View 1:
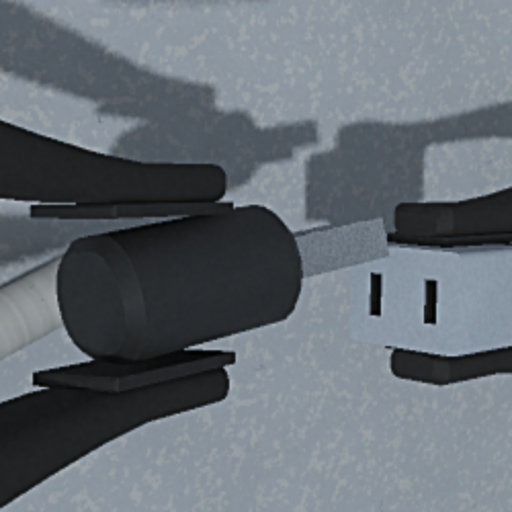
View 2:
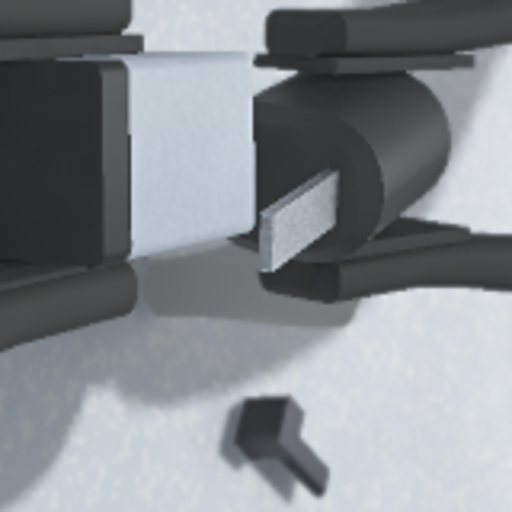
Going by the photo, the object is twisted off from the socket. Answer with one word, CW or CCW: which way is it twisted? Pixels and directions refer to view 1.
CCW

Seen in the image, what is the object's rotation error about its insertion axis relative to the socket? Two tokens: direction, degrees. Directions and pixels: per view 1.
anticlockwise 8

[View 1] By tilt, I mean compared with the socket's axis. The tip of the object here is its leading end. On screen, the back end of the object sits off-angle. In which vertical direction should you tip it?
Up

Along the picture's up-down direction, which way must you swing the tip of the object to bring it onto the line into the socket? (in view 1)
Downward

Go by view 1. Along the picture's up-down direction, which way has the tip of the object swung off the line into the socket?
Upward

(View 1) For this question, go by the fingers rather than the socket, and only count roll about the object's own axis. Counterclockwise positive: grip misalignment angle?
+5°

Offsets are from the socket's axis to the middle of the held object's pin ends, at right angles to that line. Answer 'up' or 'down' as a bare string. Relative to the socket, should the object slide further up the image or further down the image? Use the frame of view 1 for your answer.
down

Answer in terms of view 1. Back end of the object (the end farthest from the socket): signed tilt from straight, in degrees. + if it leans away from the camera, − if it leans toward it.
8°

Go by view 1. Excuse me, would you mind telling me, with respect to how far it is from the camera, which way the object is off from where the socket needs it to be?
Too near the camera

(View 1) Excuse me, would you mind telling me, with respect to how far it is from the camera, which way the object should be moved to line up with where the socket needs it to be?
Farther from the camera
